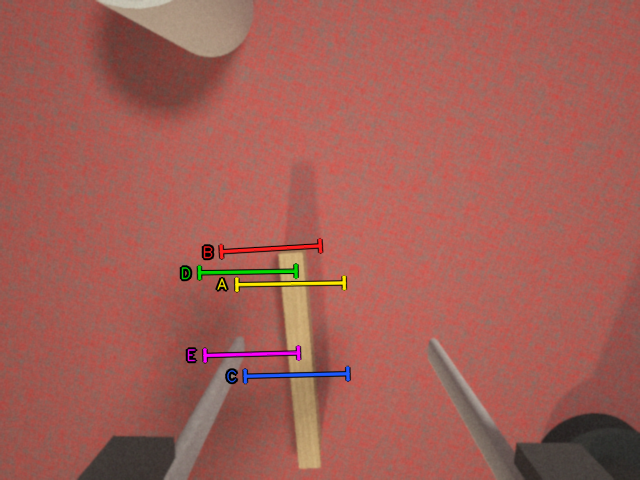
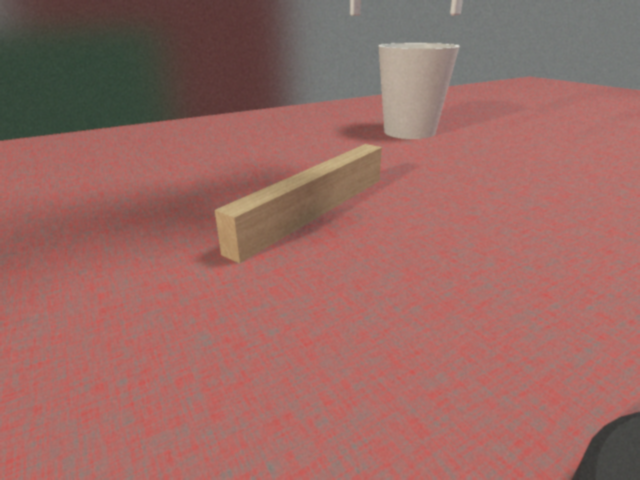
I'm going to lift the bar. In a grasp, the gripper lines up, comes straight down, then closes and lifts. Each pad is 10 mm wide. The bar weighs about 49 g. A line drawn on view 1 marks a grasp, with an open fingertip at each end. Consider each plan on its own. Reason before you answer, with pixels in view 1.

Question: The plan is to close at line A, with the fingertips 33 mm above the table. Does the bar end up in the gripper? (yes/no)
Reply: Open fingertips: (236, 284) and (344, 282)
Way in: clear.
Between the pads: nothing. They close 3 mm short of it.
Answer: no

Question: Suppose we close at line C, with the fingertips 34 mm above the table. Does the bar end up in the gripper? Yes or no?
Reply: Open fingertips: (245, 376) and (347, 373)
Way in: clear.
Between the pads: nothing. They close 3 mm short of it.
Answer: No

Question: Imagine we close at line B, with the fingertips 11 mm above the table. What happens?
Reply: Open fingertips: (221, 251) and (320, 245)
Way in: clear.
The fingers overlap it by 20 mm from their tips.
Width at the pads: 16 mm
Once gripped, the pads press on it head-on.
Weight: about 49 g
Center of mass: (302, 356), 82 mm horizontally from the middle of where it's gripped
The pads can hold that.
Answer: It's held firmly, and lifts cleanly.
